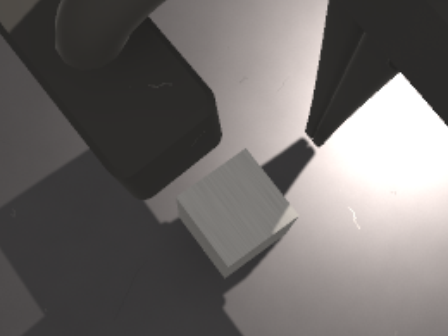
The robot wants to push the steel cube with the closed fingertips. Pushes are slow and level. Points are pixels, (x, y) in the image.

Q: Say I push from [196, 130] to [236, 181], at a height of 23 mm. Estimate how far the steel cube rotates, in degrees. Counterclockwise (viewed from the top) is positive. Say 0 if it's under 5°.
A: -15
